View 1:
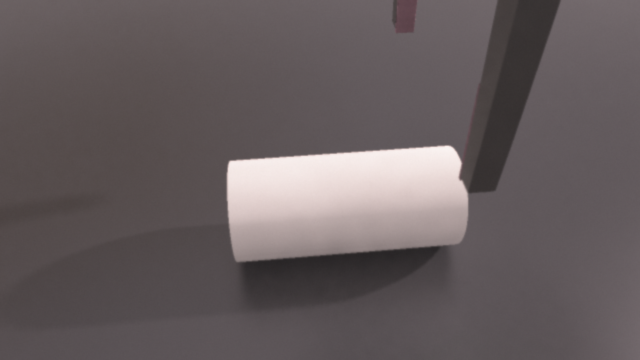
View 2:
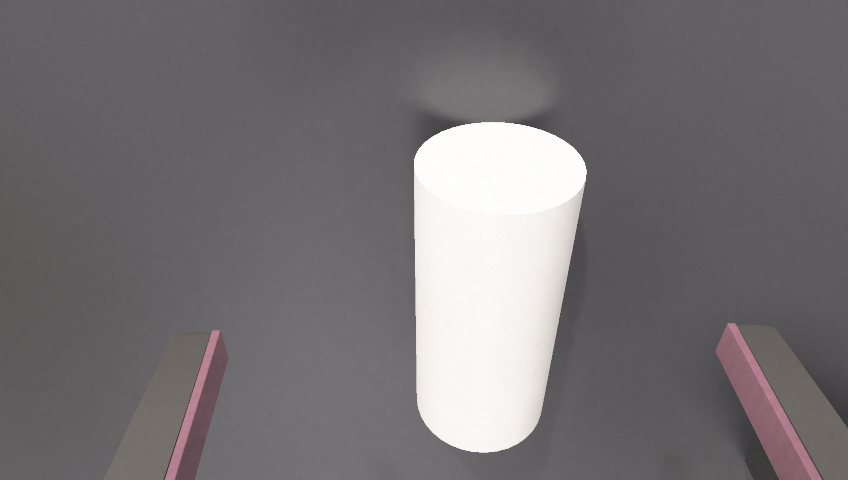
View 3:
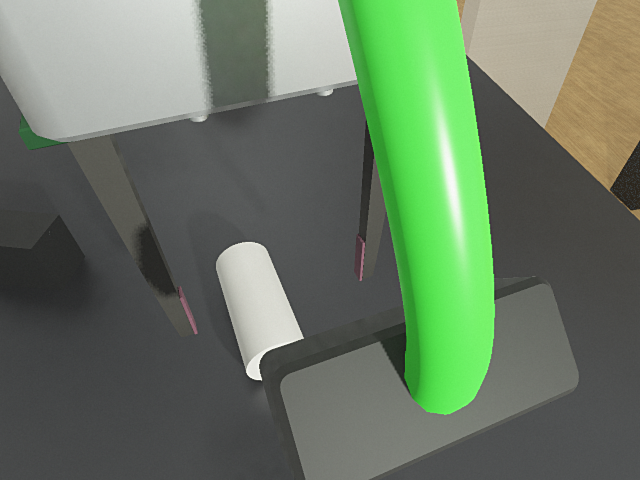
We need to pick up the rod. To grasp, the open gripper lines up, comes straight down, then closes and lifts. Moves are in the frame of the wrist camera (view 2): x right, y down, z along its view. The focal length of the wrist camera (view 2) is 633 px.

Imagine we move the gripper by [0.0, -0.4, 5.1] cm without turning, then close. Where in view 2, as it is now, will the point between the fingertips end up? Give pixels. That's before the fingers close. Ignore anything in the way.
[457, 289]

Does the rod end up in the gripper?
Yes
